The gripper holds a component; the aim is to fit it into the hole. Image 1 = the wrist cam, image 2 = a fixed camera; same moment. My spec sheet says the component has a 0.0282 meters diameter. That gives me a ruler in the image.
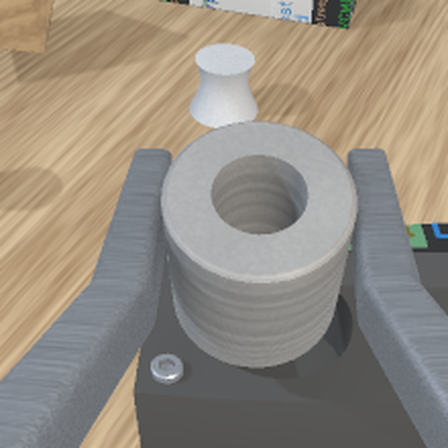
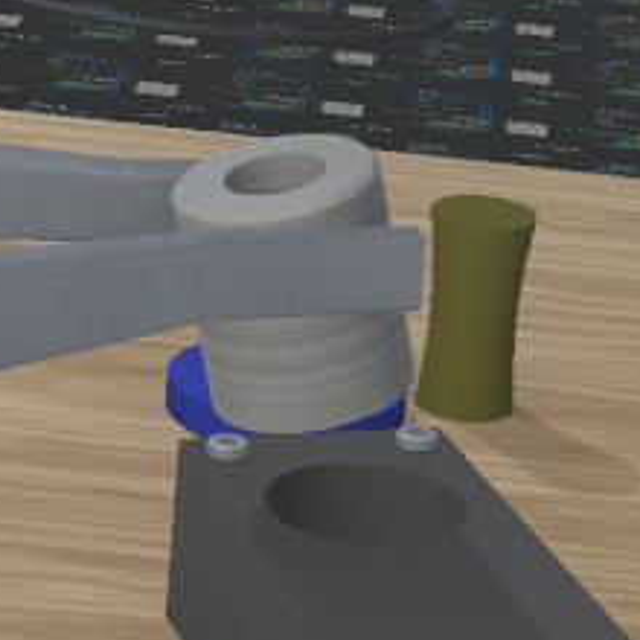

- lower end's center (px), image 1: [254, 293]
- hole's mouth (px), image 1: [279, 320]
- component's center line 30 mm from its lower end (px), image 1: [259, 199]
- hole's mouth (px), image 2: [367, 503]
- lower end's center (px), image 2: [313, 385]
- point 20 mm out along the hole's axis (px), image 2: [380, 368]
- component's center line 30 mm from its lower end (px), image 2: [277, 185]
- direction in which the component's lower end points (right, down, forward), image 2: [0.14, 0.88, 0.45]
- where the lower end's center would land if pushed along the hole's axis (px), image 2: [304, 492]
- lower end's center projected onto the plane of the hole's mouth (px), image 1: [251, 348]
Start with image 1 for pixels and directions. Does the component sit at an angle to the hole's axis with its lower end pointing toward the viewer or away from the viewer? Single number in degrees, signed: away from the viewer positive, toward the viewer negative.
15
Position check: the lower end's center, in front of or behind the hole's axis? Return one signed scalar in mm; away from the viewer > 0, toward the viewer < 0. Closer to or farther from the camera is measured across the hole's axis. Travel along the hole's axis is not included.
-7.7
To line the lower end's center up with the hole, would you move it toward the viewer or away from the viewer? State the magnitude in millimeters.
away, 7.7 mm
